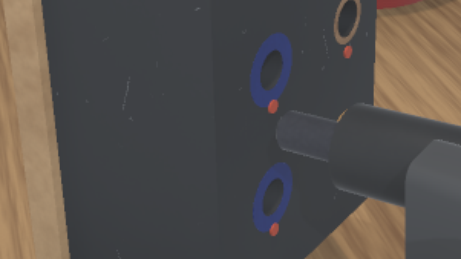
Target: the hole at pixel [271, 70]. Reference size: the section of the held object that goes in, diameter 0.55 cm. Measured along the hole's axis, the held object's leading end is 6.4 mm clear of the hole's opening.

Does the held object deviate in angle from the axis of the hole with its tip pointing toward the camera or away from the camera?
Away

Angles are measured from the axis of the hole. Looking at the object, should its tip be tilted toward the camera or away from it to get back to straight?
toward

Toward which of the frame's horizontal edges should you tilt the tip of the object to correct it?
Toward the top edge

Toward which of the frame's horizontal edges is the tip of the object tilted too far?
Toward the bottom edge

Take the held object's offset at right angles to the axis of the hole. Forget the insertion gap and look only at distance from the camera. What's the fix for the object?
Move it away from the camera.

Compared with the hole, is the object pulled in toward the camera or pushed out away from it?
Pulled in
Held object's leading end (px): (283, 128)
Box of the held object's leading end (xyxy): [275, 115, 291, 142]
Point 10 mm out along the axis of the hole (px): (332, 87)
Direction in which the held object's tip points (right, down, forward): [-0.82, -0.18, 0.55]
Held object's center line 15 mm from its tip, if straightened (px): (381, 158)
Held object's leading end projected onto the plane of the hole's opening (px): (244, 117)
